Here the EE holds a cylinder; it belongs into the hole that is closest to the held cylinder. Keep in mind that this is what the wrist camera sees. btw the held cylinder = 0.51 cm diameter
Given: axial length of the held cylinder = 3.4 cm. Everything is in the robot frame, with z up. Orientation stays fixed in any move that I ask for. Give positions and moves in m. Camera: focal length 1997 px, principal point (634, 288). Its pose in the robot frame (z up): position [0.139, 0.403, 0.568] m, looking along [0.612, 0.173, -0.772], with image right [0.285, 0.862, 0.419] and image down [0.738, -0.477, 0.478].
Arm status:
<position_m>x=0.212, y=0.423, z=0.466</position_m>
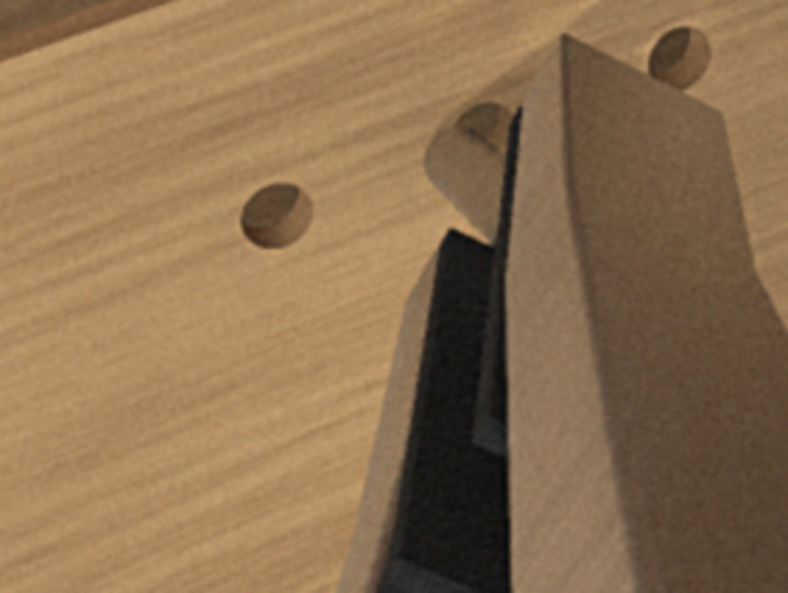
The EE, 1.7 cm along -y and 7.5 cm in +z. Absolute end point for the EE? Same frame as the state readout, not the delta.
x=0.212, y=0.406, z=0.541
